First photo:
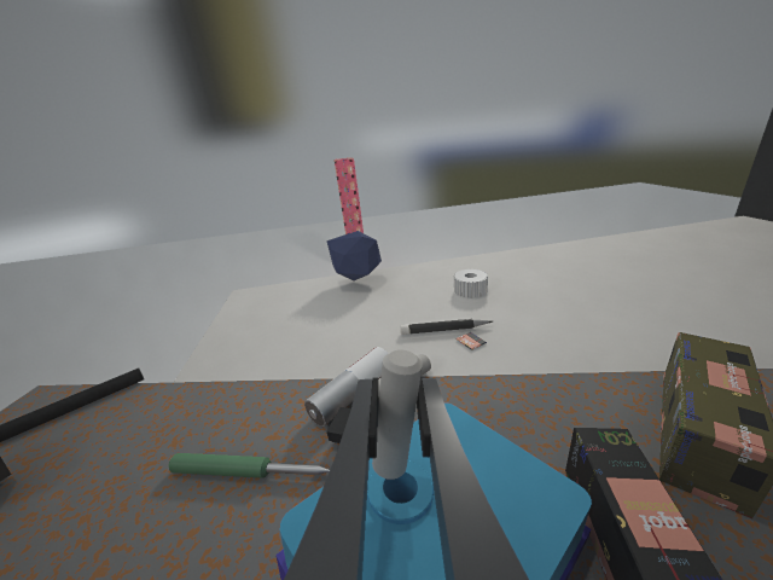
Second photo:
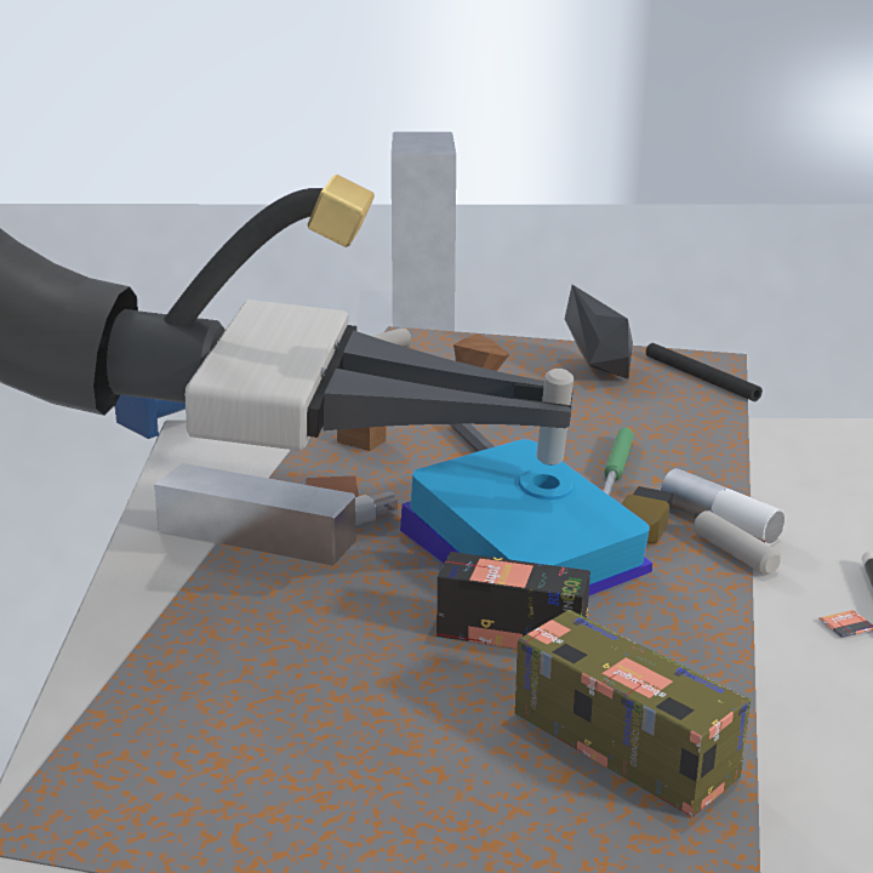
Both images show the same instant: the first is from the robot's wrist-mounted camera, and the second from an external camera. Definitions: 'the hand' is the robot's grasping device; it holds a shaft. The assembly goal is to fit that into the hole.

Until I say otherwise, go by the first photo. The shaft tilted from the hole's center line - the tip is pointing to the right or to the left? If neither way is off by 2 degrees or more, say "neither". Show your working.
Tip at x=389, y=466
50 mm back along its center line: x=401, y=368
If it were straight, that would be at x=387, y=366
The difference has a component of 13.9 px to the right
At about 2.71 px/mm, that's 13.9 / 2.71 = 5.1 mm
Its back end leans asin(5.1 / 50) = 6° that way, so its tip points to the left
Answer: Left
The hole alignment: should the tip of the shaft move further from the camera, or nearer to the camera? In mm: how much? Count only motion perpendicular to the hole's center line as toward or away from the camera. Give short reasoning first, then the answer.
The first photo: tip at x=389, y=466, hole at x=400, y=486
The second photo: tip at x=549, y=459, hole at x=545, y=481
Let g be the gap along the axis, d the offset away from the first photo's camera, and s the offset to the right in the first photo
s ≈ -4.8 mm
In the first photo it looks 7.1 mm out along the axis: 0.62 g + 0.79 d + 0.02 s = 7.1
In the second photo it looks 12.0 mm out along the axis: 0.86 g - 0.51 s = 12.0
Solving: g = 11.1 mm, d = 0.4 mm
Answer: Nearer, 0.4 mm
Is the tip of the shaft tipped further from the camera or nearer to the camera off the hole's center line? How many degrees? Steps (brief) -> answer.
Tip at x=389, y=466
50 mm back along its center line: x=401, y=368
If it were straight, that would be at x=387, y=366
The difference has a component of 0.8 px nearer to the camera
At about 1.58 px/mm, that's 0.8 / 1.58 = 0.5 mm
Its back end leans asin(0.5 / 50) = 1° that way, so its tip points further from the camera
Answer: Further, 1 degree
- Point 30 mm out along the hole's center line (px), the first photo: x=400, y=433
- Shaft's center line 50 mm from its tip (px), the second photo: x=558, y=381
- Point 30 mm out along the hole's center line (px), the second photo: x=552, y=433
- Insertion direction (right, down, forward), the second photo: [-0.07, 0.87, 0.49]
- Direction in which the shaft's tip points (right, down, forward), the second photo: [-0.04, 0.82, 0.58]
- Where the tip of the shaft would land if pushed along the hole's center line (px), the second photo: x=547, y=477
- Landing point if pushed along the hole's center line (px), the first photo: x=389, y=485
